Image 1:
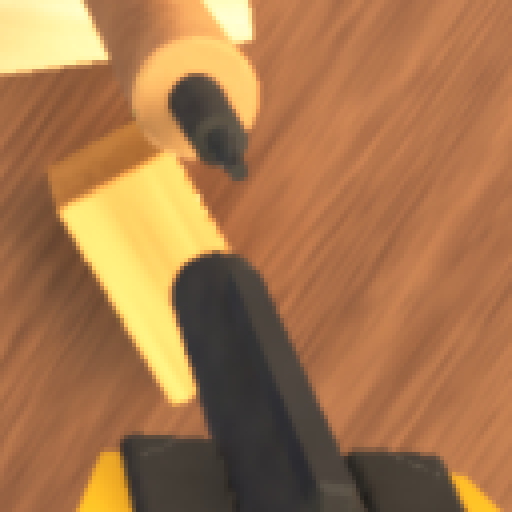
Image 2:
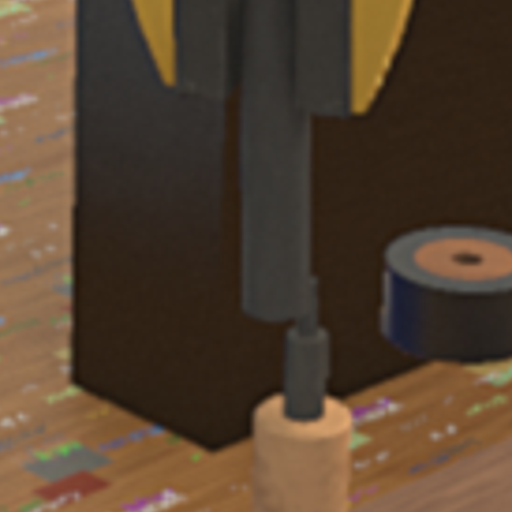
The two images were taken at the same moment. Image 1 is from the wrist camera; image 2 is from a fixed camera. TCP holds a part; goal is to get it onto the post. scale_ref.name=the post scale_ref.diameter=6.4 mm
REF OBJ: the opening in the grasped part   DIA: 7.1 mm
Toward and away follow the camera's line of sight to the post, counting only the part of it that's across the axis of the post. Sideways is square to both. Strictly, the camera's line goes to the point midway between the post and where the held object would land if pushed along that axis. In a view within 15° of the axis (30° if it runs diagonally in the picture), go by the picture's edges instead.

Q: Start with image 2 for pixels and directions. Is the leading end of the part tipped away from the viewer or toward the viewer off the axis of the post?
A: Toward
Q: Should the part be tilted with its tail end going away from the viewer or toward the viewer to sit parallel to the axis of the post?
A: Toward
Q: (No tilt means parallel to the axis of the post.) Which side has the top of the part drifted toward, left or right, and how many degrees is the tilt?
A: Left, 2°
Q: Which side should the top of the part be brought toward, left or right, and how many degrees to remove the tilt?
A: Right, 2°
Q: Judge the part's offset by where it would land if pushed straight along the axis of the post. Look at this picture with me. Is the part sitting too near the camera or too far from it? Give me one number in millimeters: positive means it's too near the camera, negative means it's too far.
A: +11.7 mm
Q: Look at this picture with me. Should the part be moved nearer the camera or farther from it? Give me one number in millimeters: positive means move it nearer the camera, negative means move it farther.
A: -11.7 mm
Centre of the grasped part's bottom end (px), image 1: (217, 294)
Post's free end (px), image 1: (238, 172)
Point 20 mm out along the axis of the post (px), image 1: (290, 262)
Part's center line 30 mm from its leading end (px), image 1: (275, 453)
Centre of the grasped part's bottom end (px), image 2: (276, 309)
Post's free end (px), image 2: (309, 280)
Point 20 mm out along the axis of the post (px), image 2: (315, 150)
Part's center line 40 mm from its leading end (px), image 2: (274, 34)
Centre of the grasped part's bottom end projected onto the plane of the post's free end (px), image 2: (276, 312)
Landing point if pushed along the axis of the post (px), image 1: (216, 292)
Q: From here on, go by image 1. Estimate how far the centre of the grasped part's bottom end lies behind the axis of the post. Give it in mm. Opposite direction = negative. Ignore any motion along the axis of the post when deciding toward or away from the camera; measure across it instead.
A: 10.2
